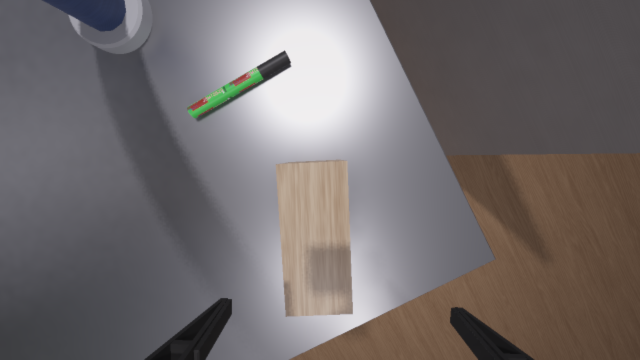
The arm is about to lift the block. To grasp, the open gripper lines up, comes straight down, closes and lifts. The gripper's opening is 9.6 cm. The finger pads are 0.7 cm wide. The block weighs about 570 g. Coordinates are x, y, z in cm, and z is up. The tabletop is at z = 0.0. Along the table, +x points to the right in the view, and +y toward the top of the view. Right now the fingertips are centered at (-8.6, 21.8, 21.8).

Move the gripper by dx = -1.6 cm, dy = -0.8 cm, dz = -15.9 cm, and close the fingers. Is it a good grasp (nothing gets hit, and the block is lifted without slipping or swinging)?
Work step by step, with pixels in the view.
Open fingertips: (271, 224) and (359, 228)
Their height above the table: 5.9 cm
Way in: clear.
The fingers overlap it by 4.0 cm from their tips.
Width at the pads: 6.5 cm
Once gripped, the pads press on it about 5° from head-on.
Weight: about 570 g
Center of mass: (316, 226), 0.4 cm horizontally from the middle of where it's gripped
The pads can hold that.
Answer: Yes.

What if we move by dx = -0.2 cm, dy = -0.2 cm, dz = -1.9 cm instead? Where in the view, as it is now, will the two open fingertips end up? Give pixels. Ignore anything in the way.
(242, 287) and (427, 295)

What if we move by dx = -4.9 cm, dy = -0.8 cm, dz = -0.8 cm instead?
(139, 311) and (337, 318)
